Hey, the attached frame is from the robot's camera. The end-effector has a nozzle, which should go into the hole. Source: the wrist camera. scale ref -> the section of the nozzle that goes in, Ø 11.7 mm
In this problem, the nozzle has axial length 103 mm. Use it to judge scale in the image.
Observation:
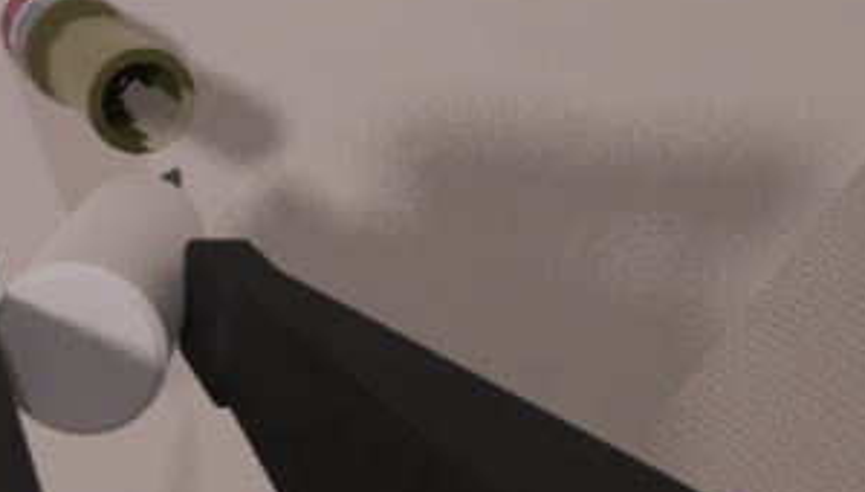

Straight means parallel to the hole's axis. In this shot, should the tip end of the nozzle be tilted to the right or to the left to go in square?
It should be tilted to the left.

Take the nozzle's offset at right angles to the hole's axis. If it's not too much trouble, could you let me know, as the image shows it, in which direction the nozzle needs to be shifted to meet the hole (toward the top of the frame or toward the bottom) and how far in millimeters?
Toward the top of the frame, 14 mm

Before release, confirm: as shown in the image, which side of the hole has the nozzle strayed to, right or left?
Right

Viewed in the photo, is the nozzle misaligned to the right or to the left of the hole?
Right

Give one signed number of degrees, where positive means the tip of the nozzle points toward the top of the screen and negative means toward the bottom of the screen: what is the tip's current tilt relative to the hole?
-3

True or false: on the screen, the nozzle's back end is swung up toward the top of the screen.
True
